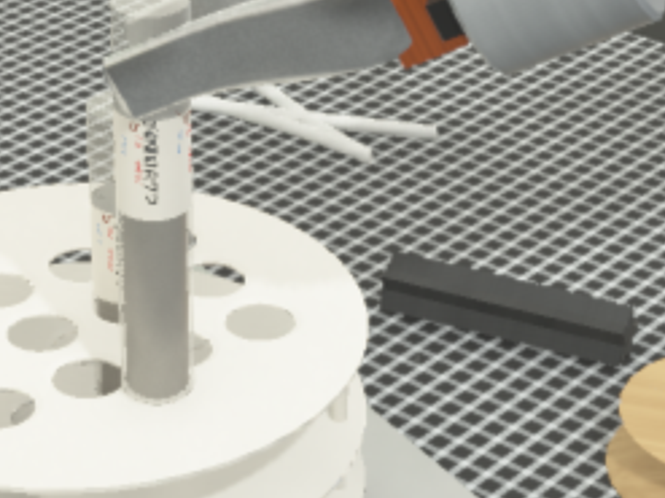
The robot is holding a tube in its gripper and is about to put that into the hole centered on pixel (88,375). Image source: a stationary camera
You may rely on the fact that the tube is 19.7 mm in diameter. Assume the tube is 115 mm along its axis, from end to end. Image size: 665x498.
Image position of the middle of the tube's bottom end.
(158, 385)
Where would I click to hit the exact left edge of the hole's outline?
(51, 376)
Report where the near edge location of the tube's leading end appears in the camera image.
(159, 404)
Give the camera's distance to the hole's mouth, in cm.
66.3 cm
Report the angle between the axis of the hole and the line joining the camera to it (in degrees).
57°
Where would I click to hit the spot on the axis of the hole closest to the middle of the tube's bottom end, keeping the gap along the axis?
(88, 374)
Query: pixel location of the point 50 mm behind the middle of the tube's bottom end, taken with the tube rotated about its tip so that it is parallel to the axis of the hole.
(154, 223)
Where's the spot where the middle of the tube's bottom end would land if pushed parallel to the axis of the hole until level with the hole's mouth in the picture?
(158, 386)
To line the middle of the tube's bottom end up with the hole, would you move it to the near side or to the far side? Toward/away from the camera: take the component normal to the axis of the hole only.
Far side
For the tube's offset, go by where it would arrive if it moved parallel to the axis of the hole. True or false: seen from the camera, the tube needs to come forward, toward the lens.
False
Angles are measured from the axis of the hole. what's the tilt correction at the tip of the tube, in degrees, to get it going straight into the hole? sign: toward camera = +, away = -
+2°
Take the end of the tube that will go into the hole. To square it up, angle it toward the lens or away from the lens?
Toward the lens
